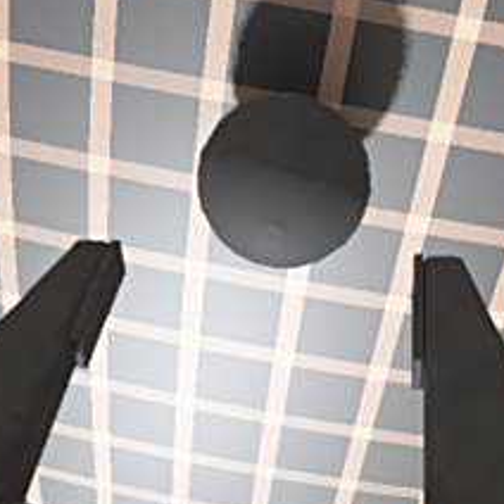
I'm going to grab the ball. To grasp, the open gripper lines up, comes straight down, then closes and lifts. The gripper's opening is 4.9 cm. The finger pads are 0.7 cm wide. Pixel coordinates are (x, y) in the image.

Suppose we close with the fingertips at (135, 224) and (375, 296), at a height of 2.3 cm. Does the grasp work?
No
